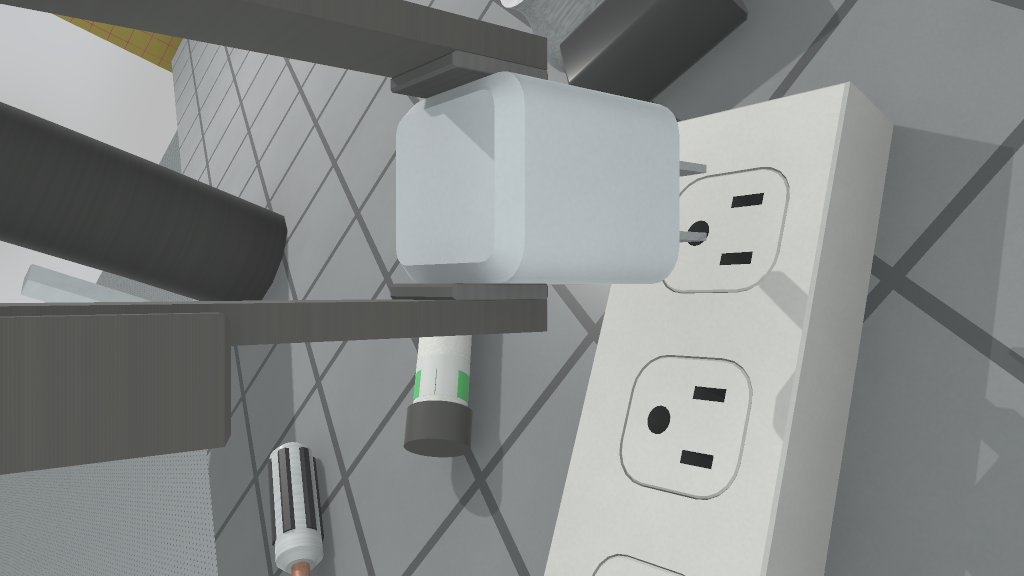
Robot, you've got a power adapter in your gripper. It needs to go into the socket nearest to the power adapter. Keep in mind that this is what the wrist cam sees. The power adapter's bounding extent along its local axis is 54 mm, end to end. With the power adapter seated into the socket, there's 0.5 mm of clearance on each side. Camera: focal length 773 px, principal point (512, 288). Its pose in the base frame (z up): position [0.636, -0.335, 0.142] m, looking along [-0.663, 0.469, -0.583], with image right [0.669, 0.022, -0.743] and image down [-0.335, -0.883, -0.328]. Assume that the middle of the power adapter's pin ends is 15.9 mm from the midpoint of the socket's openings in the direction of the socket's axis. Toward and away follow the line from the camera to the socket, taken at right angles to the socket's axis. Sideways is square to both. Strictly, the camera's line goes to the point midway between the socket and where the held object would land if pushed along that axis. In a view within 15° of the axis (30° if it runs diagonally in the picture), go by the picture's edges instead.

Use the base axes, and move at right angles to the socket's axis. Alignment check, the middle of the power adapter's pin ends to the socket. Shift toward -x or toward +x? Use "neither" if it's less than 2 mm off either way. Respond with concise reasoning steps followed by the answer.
Move toward the bottom of the picture ≈ -0.9 mm, along [-0.76, -0.65, 0.00]
Move away from the viewer ≈ 0.9 mm, along [-0.65, 0.76, 0.00]
x: -0.9 × -0.76 + 0.9 × -0.65 = 0.1 mm
Final answer: neither

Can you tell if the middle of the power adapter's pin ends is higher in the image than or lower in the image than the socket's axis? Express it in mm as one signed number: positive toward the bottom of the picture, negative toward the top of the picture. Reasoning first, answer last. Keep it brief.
Tip at (673, 206), socket at (720, 231)
Gap along the axis ≈ 15.9 mm
Pushed straight in, it lands at (720, 236)
Its miss has a component of 4.4 px toward the bottom of the picture
Scale that way ≈ 4.91 px/mm
Offset = 4.4 / 4.91 = 0.9 mm
Final answer: 0.9

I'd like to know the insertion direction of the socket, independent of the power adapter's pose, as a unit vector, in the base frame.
[0.00, 0.00, -1.00]

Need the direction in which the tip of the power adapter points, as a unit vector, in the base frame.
[0.12, 0.31, -0.94]

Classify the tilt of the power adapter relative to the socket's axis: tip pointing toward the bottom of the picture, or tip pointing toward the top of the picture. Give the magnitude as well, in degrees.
Up, 17°

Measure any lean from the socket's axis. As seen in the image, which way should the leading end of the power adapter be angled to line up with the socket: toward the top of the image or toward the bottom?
bottom

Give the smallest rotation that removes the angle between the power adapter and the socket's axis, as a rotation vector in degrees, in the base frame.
[-18, 7, 0]

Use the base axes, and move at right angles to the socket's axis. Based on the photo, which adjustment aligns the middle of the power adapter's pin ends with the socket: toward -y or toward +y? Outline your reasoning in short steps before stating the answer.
Move toward the bottom of the picture ≈ -0.9 mm, along [-0.76, -0.65, 0.00]
Move away from the viewer ≈ 0.9 mm, along [-0.65, 0.76, 0.00]
y: -0.9 × -0.65 + 0.9 × 0.76 = 1.3 mm
Final answer: +y

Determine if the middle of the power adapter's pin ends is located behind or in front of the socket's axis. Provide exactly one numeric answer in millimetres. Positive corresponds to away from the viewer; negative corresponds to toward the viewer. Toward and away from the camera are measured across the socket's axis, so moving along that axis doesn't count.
-0.9

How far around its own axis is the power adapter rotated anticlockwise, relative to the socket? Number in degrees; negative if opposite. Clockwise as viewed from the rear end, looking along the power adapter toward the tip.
-1

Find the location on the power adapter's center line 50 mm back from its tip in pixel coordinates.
(461, 185)

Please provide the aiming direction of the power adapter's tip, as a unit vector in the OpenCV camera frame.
[0.79, 0.00, 0.61]
